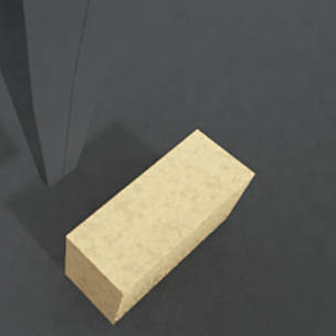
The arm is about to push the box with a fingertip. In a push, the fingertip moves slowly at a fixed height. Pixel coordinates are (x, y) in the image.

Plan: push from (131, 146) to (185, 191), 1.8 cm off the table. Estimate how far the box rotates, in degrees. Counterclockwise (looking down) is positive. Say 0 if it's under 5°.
-19
